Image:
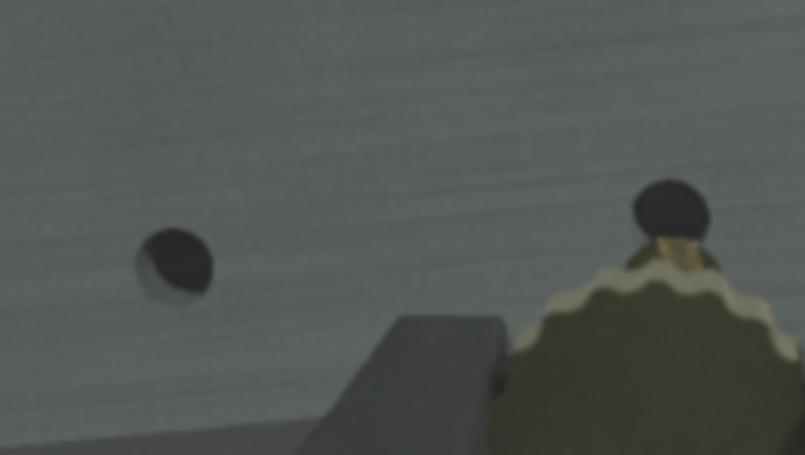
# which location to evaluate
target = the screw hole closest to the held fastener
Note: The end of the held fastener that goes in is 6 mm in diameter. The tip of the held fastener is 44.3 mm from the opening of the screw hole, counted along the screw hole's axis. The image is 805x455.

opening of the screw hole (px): (669, 219)
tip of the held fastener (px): (672, 287)
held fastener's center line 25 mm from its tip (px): (656, 414)
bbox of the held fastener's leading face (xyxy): [621, 236, 723, 337]
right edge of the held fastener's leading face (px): (723, 287)
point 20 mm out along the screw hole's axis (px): (662, 276)
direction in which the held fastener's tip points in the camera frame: [0.03, -0.10, 0.99]
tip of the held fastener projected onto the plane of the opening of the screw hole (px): (686, 156)
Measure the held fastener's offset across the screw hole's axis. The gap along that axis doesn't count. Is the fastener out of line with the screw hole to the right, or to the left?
right
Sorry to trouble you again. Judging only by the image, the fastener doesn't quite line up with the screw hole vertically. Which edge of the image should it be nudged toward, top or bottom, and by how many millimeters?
Bottom, 4.8 mm
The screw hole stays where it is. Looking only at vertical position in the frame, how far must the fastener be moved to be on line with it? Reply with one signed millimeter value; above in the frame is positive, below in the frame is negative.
-4.8 mm
